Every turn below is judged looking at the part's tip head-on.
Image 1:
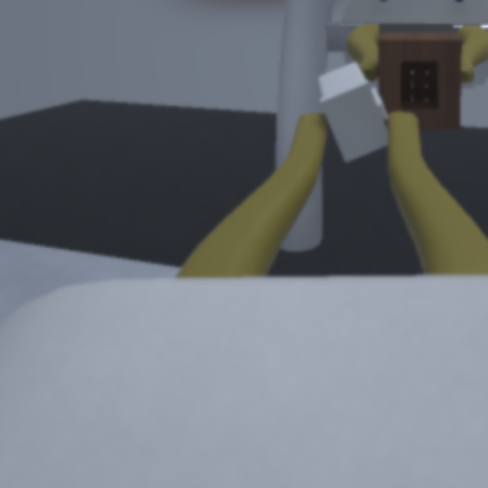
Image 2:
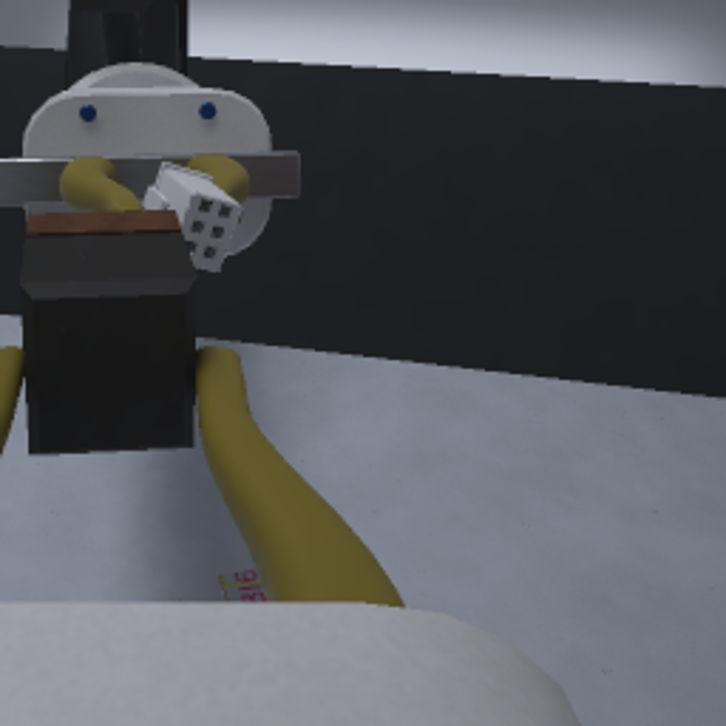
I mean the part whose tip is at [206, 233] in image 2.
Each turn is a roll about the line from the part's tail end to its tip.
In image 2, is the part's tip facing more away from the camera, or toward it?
toward

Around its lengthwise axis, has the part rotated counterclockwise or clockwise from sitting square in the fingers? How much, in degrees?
clockwise, 20°

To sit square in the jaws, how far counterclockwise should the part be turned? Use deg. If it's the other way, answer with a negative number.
20
